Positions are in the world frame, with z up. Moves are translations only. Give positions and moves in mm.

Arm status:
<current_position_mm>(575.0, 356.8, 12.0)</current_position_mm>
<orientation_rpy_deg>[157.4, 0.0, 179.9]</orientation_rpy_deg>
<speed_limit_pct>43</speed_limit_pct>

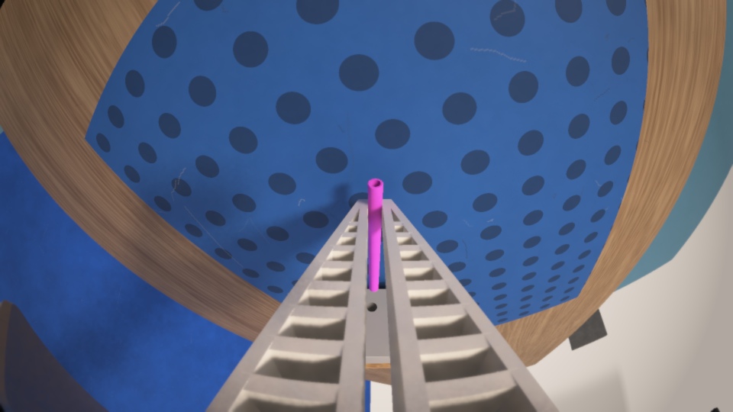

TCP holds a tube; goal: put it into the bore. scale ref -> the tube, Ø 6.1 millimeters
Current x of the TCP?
575.0 mm
